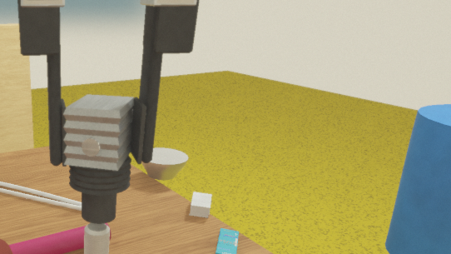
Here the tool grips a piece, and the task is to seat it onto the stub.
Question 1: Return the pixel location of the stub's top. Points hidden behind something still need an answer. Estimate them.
x=97, y=226

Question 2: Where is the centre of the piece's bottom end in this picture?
x=98, y=216

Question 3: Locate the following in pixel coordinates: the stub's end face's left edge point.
x=87, y=226

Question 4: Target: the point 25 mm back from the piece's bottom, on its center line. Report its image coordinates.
x=99, y=172

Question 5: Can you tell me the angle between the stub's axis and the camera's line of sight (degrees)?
60

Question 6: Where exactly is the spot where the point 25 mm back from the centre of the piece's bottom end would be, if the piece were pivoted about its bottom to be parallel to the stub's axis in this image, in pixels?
x=100, y=172

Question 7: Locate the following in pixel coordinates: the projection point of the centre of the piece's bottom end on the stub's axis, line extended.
x=97, y=219

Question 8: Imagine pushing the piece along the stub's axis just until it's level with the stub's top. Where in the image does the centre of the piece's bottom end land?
x=98, y=223

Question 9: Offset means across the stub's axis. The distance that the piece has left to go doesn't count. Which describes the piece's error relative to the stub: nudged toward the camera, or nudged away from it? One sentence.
It's nudged away from the camera.

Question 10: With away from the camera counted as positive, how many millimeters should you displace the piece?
-3.2 mm

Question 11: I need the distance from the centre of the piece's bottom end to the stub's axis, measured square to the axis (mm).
3.2
